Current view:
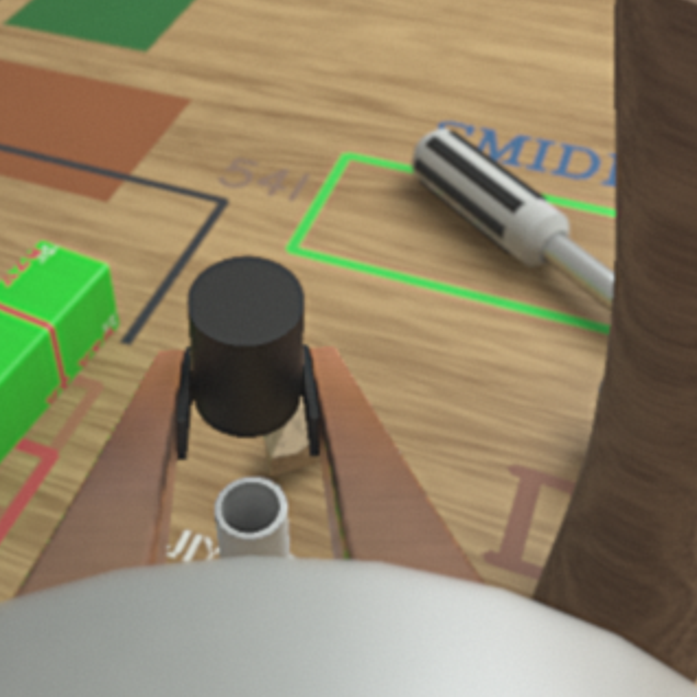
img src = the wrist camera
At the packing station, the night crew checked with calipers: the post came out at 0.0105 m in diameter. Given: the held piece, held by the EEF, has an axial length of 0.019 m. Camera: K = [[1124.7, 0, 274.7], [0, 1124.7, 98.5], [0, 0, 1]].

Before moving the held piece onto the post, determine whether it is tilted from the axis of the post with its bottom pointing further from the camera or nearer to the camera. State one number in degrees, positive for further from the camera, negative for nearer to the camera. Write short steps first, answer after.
Bottom at (247, 393)
10 mm back along its center line: (246, 345)
If it were straight, that would be at (243, 341)
The difference has a component of 4.1 px nearer to the camera
At about 5.68 px/mm, that's 4.1 / 5.68 = 0.7 mm
Its top leans asin(0.7 / 10) = 4° that way, so its bottom points further from the camera
=> 4
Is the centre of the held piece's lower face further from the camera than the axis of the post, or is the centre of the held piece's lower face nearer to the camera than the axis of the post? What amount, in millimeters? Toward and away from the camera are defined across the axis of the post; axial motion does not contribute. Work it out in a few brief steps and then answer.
Bottom at (247, 393), post at (250, 507)
Gap along the axis ≈ 20.2 mm
Pushed straight on, it lands at (255, 486)
Its miss has a component of 20.2 px further from the camera
Scale that way ≈ 5.9 px/mm
Offset = 20.2 / 5.9 = 3.4 mm
=> 3.4 mm further
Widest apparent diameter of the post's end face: 73 px
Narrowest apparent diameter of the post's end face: 62 px
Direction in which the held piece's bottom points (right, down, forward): [-0.01, 0.78, 0.62]
